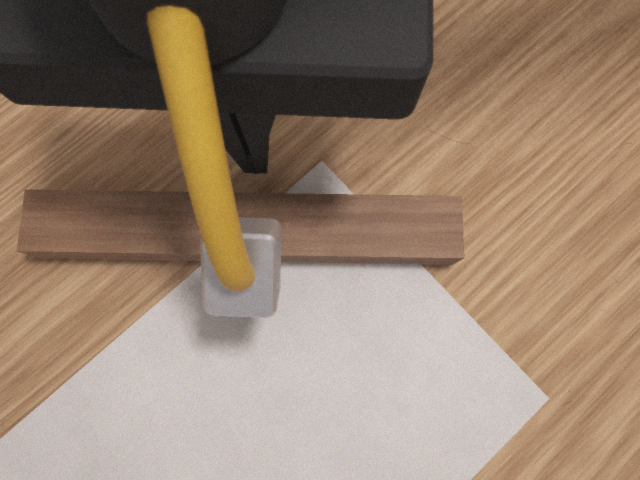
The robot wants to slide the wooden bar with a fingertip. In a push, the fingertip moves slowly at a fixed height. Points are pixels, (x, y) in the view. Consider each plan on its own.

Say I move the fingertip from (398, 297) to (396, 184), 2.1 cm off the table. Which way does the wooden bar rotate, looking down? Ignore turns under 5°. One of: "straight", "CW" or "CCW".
CCW

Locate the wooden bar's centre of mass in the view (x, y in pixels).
(244, 228)

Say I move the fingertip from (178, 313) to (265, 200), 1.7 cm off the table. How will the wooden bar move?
It slides along with almost no turn.
